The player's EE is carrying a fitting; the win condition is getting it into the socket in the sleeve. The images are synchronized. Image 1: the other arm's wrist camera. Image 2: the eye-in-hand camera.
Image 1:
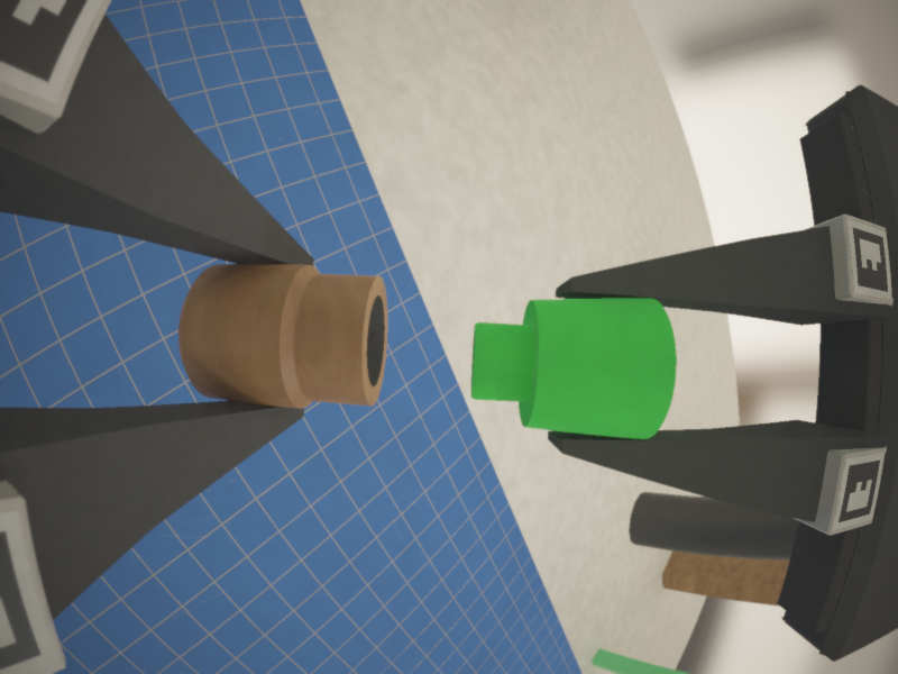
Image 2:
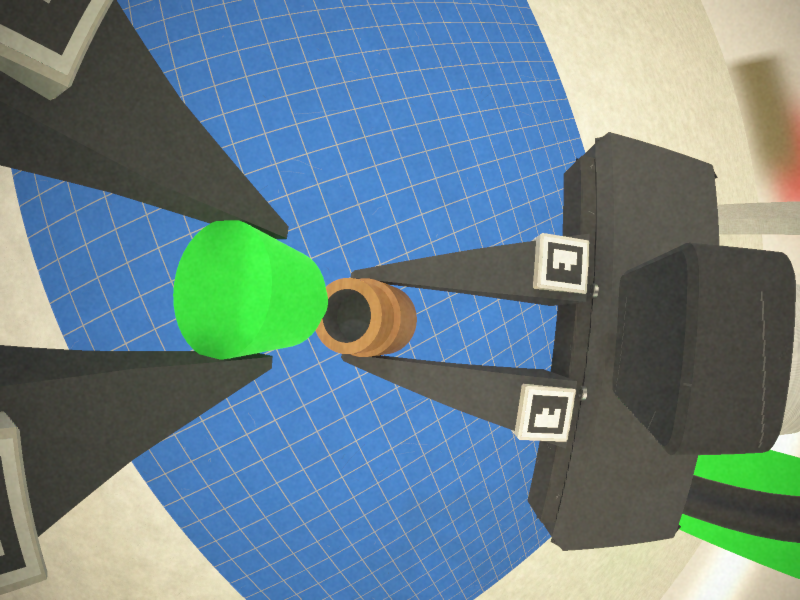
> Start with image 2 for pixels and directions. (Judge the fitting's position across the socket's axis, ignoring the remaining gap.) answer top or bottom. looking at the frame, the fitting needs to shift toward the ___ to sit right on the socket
bottom

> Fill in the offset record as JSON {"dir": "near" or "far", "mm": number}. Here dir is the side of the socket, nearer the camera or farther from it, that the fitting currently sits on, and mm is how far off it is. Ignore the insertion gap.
{"dir": "far", "mm": 3.8}

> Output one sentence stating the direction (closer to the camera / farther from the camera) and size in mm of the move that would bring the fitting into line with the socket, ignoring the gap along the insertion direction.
Move it 3.8 mm closer to the camera.
